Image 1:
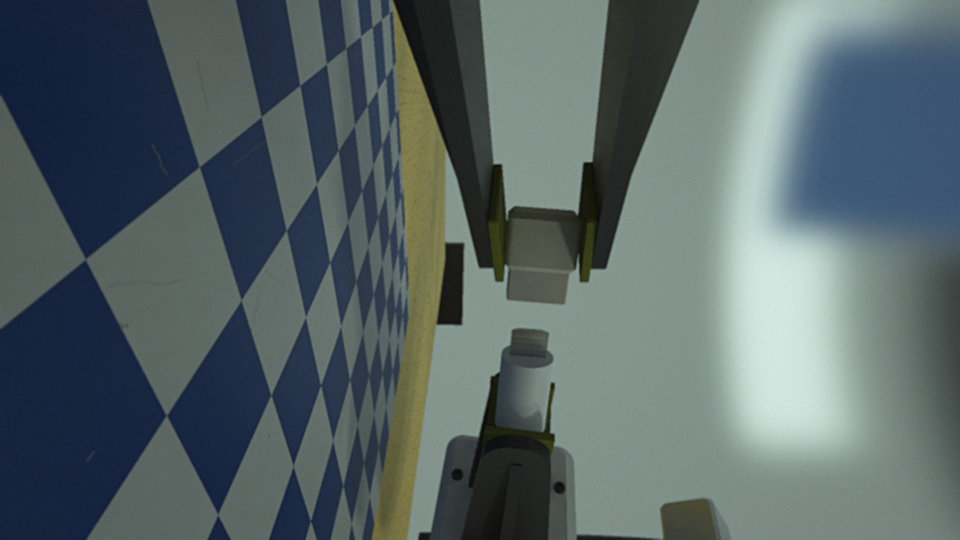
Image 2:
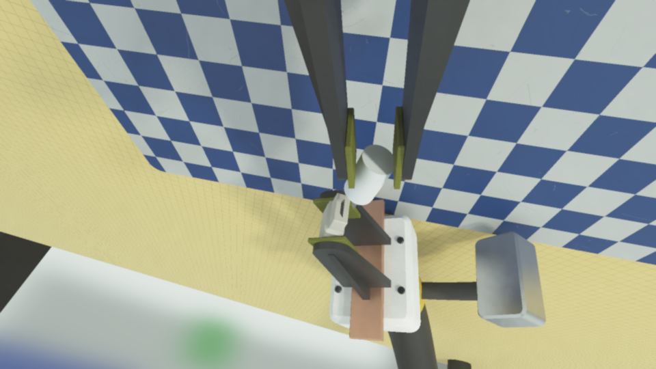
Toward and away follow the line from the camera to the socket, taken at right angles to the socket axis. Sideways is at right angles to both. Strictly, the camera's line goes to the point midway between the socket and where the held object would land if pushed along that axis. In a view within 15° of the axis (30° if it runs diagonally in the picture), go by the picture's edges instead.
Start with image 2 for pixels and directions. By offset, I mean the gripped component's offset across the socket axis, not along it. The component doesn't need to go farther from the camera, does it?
No, it doesn't.

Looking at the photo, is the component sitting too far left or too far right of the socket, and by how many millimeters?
Too far right, 2 mm

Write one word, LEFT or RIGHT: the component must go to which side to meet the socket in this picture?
LEFT
